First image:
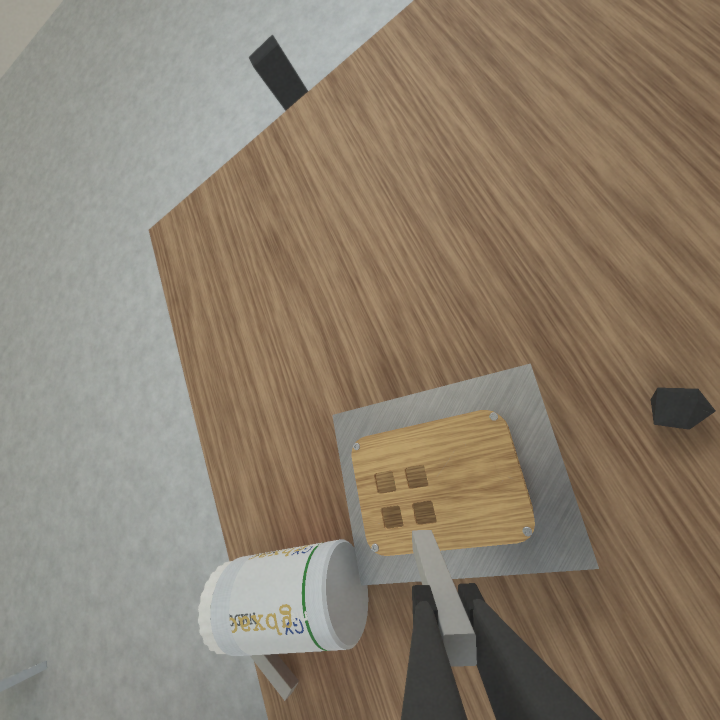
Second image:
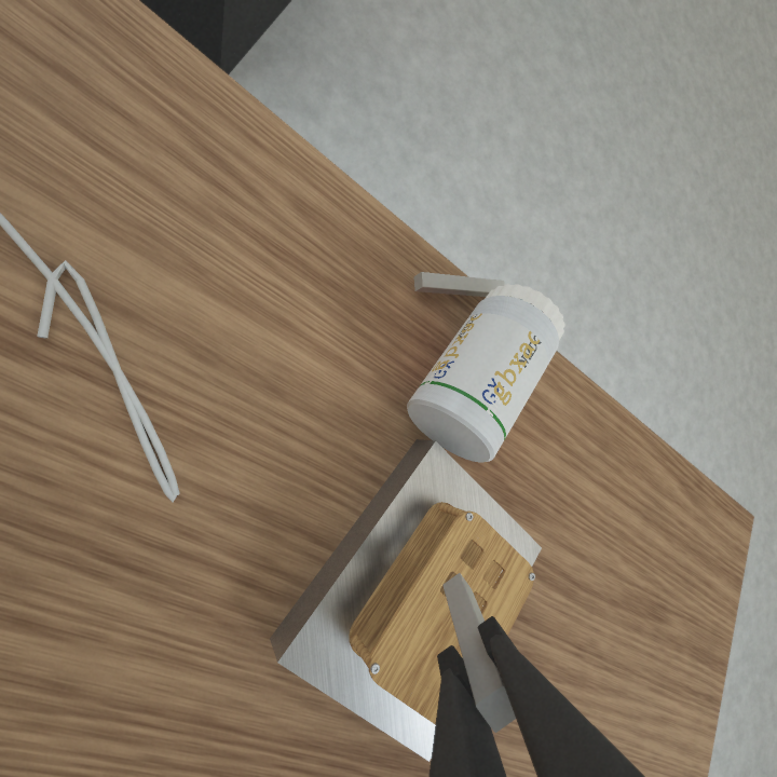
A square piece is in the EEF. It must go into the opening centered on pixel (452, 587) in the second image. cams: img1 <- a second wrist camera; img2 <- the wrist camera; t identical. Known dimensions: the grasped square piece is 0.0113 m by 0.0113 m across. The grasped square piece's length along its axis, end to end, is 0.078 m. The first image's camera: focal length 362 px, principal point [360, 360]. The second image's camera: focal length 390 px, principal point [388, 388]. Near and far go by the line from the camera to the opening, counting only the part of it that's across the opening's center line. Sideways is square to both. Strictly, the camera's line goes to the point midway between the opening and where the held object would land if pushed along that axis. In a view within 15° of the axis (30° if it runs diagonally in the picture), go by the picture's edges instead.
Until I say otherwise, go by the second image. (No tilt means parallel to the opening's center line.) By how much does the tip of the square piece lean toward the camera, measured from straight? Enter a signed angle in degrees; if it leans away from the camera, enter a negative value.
-19°
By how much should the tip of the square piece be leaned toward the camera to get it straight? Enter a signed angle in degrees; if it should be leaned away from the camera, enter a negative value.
19°
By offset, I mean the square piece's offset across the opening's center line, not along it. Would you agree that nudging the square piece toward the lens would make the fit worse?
Yes
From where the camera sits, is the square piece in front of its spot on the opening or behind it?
in front
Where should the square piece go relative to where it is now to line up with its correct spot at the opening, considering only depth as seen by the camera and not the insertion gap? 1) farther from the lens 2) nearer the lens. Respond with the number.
1
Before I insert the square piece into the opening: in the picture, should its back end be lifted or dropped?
Lifted
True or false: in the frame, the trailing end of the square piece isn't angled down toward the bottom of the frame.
False
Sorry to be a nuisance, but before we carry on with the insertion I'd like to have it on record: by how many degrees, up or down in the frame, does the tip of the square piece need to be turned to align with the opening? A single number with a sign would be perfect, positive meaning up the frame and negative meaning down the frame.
-18°
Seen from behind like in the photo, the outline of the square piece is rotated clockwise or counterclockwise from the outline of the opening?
clockwise
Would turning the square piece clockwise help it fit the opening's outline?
No.
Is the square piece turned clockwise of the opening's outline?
Yes.
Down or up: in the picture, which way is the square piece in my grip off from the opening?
up
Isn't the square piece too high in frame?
Yes
